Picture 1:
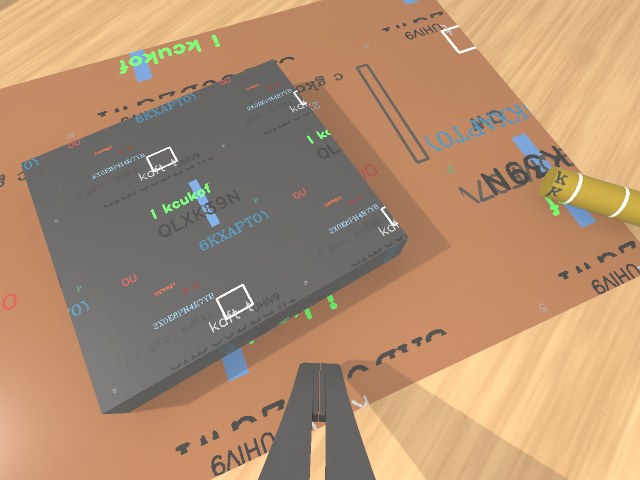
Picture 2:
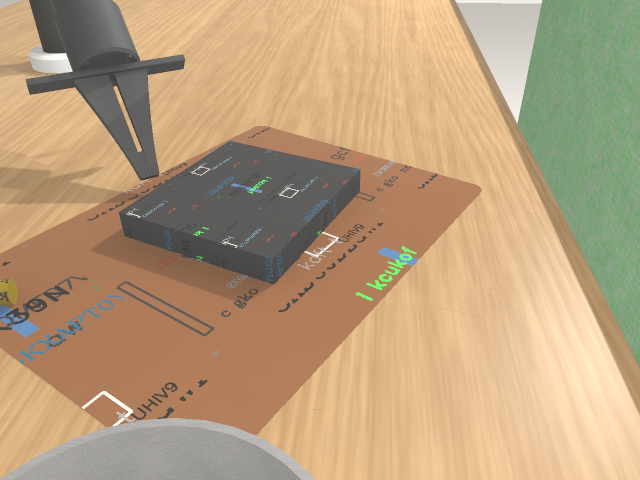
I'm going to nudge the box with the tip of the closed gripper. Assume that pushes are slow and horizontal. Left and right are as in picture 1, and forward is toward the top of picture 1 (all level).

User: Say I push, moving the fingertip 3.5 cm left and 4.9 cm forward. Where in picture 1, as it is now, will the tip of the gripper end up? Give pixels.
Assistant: (243, 252)

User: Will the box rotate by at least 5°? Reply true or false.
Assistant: false

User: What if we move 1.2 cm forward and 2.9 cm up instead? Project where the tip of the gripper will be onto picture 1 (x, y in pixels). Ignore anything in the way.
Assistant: (320, 321)

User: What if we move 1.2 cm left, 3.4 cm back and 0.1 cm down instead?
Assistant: (287, 464)
